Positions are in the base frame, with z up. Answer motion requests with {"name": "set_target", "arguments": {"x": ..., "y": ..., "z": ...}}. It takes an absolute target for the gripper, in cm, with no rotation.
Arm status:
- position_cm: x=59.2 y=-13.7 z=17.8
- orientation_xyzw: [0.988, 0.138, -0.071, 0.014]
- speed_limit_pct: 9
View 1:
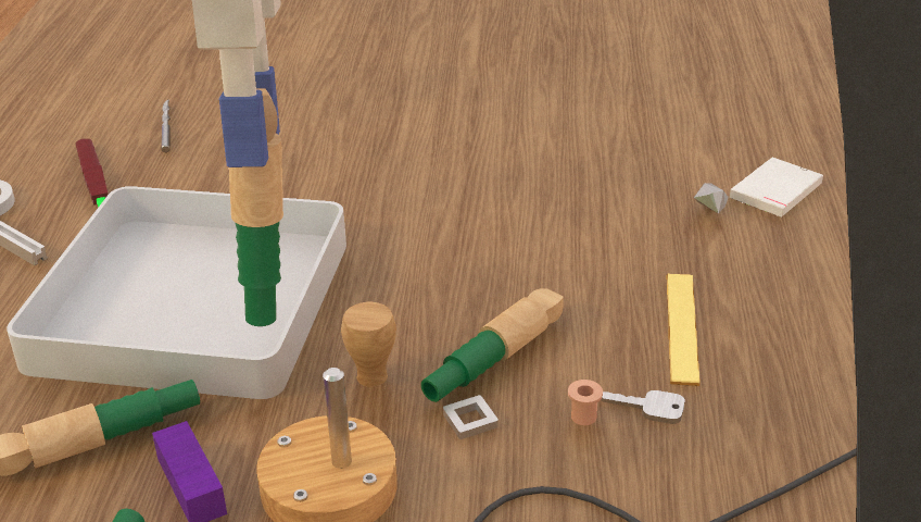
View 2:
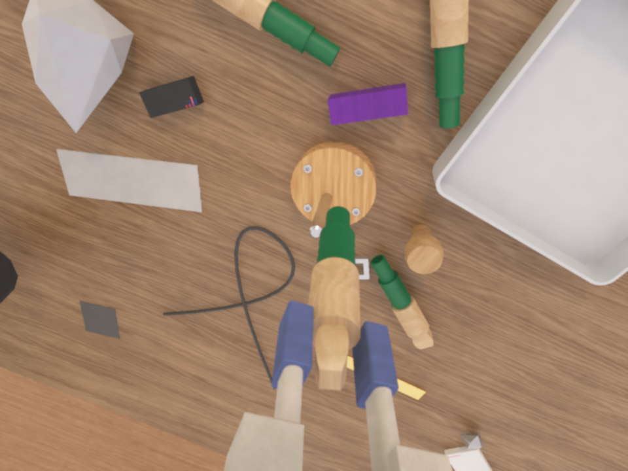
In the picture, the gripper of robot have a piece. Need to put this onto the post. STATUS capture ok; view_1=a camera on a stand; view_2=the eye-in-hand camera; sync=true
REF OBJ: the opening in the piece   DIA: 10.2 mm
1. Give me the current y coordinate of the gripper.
-13.7

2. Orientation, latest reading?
[0.988, 0.138, -0.071, 0.014]

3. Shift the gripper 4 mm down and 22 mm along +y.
{"name": "set_target", "arguments": {"x": 59.2, "y": -11.5, "z": 17.4}}

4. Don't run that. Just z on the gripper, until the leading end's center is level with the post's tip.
{"name": "set_target", "arguments": {"x": 59.2, "y": -13.7, "z": 15.3}}
